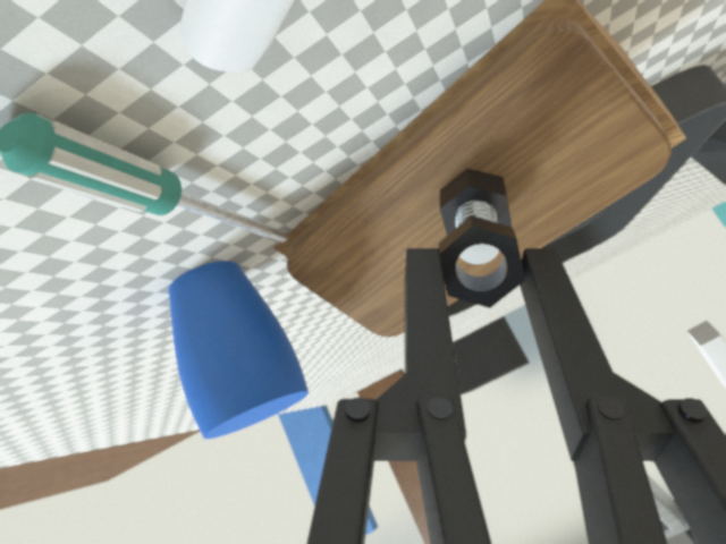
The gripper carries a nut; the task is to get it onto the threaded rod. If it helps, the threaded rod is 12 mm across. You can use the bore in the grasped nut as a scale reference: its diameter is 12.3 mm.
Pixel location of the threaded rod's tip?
(478, 249)
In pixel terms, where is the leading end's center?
(479, 254)
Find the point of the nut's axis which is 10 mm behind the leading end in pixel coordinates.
(481, 267)
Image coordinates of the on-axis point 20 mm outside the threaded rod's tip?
(482, 300)
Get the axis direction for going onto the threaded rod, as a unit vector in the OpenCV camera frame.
[0.10, -0.67, 0.73]
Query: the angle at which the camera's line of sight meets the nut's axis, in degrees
19.1
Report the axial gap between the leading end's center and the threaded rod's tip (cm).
0.7
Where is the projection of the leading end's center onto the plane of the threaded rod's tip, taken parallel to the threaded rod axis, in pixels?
(478, 238)
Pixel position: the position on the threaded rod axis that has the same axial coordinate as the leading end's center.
(479, 265)
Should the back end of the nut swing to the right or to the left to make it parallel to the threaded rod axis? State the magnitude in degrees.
1.3° left
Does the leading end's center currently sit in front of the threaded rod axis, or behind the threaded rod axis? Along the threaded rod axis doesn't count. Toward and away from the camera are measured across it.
In front
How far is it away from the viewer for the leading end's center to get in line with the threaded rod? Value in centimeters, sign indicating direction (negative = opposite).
0.4
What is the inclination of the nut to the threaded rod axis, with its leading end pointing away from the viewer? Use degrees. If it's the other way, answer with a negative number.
21.6
